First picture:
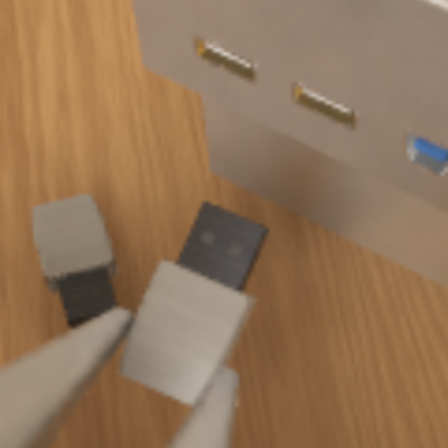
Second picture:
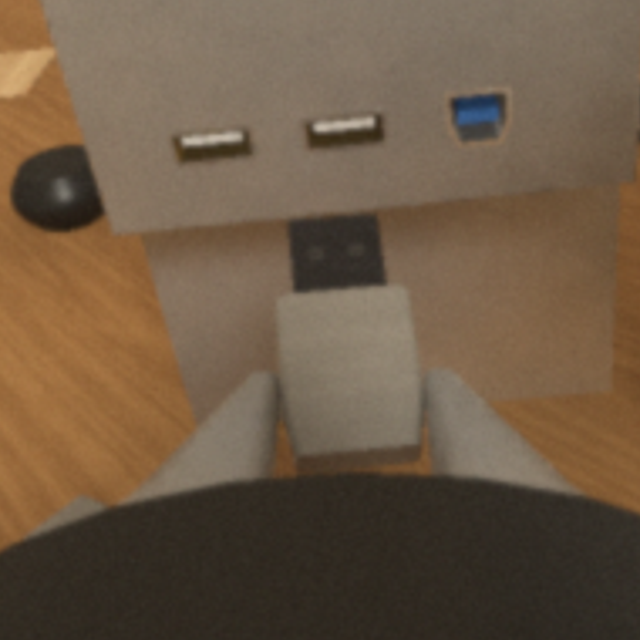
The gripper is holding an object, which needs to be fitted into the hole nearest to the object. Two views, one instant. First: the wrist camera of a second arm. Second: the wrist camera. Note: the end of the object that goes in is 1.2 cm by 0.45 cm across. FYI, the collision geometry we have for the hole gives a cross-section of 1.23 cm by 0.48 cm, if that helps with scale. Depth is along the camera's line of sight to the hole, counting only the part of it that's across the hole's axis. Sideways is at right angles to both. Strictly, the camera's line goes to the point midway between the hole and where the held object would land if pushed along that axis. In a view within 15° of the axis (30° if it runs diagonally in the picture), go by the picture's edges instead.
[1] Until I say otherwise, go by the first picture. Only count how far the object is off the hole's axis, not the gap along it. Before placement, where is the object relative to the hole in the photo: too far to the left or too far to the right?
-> It's too far to the left.
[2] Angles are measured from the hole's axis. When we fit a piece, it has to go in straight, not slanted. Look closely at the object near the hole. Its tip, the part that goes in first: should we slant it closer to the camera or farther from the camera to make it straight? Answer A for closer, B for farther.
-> B
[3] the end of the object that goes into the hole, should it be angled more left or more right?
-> right
